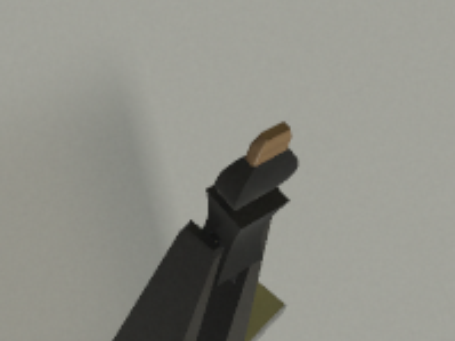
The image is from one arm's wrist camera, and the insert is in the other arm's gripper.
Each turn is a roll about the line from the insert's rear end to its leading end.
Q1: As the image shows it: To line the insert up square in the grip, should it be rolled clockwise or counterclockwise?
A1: counterclockwise
